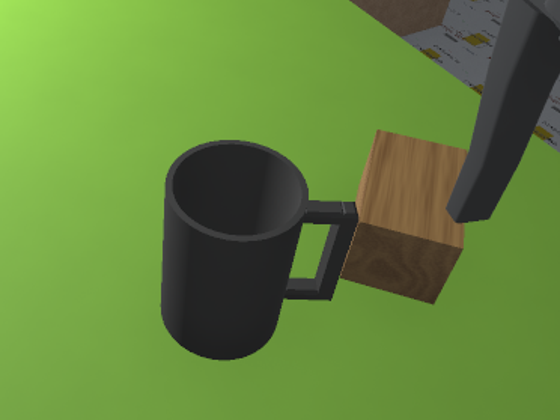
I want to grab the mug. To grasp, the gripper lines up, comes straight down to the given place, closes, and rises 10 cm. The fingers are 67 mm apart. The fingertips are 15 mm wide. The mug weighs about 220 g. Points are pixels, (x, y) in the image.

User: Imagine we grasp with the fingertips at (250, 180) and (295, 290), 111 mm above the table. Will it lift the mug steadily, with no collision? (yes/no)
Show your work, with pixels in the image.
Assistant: Way in: clear.
Between the pads: nothing. They close 6 mm short of it.
Answer: no
